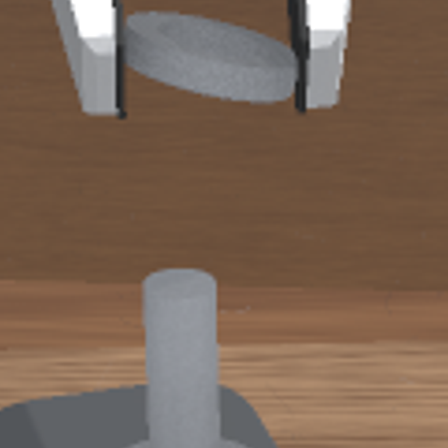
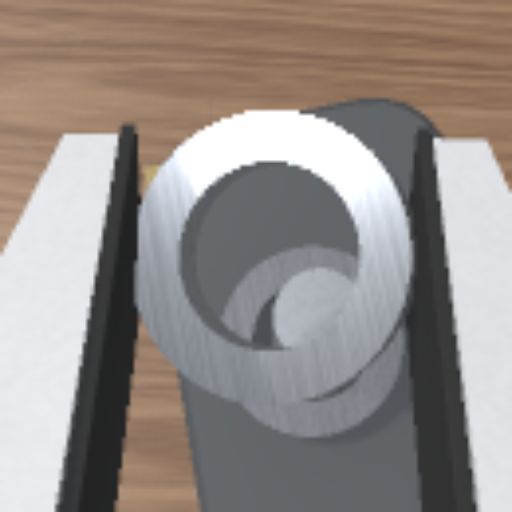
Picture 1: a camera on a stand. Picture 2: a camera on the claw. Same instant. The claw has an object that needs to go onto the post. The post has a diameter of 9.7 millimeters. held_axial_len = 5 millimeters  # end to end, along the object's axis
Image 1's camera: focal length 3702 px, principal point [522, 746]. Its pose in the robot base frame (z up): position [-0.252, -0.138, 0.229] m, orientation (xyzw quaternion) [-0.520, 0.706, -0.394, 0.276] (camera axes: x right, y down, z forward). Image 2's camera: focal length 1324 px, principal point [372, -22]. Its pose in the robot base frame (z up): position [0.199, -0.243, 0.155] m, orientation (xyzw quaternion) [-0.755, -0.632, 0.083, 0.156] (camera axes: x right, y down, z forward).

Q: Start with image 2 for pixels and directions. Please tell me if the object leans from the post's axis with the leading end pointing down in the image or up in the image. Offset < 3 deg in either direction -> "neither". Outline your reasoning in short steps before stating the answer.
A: Leading end at [281, 254]
10 mm back along its center line: [250, 254]
If it were straight, that would be at [283, 235]
The difference has a component of 18.3 px down in the image
At about 13.54 px/mm, that's 18.3 / 13.54 = 1.4 mm
Its rear end leans asin(1.4 / 10) = 8° that way, so its leading end points up in the image
So: up
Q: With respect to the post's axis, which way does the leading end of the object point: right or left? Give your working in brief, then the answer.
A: Leading end at [281, 254]
10 mm back along its center line: [250, 254]
If it were straight, that would be at [283, 235]
The difference has a component of 32.0 px left
At about 13.45 px/mm, that's 32.0 / 13.45 = 2.4 mm
Its rear end leans asin(2.4 / 10) = 14° that way, so its leading end points right
So: right
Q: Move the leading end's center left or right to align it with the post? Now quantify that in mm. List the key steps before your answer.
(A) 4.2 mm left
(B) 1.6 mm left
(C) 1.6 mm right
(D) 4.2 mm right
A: Leading end at [281, 254], post at [320, 315]
Gap along the axis ≈ 30.3 mm
Pushed straight on, it lands at [279, 297]
Its miss has a component of 40.9 px left
Scale that way ≈ 9.72 px/mm
Offset = 40.9 / 9.72 = 4.2 mm
So: D
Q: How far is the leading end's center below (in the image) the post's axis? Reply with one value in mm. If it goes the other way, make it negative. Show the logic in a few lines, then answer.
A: Leading end at [281, 254], post at [320, 315]
Gap along the axis ≈ 30.3 mm
Pushed straight on, it lands at [279, 297]
Its miss has a component of 18.5 px up in the image
Scale that way ≈ 9.95 px/mm
Offset = 18.5 / 9.95 = 1.9 mm
So: -1.9
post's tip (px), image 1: [179, 283]
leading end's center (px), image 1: [206, 74]
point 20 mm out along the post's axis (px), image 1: [174, 143]
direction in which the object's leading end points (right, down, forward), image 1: [-0.24, 0.90, 0.38]
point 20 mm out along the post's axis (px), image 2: [328, 293]
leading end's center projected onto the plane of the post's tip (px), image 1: [212, 288]
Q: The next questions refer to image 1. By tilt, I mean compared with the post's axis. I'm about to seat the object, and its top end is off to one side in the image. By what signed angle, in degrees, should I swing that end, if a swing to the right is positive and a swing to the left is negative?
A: -13°
